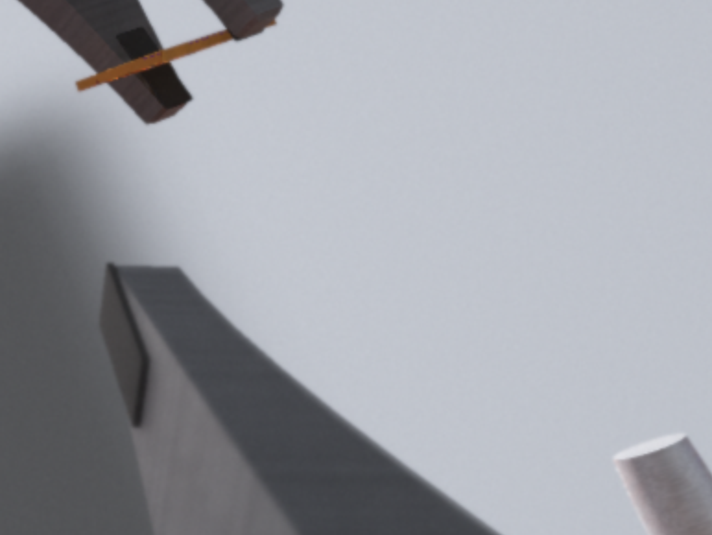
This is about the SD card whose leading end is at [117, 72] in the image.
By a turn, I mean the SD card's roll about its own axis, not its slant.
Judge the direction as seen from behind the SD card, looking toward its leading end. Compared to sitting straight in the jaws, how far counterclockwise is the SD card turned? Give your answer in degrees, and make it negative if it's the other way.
20
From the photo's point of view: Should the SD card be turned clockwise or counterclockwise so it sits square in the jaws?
Counterclockwise
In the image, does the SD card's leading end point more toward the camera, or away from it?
Toward
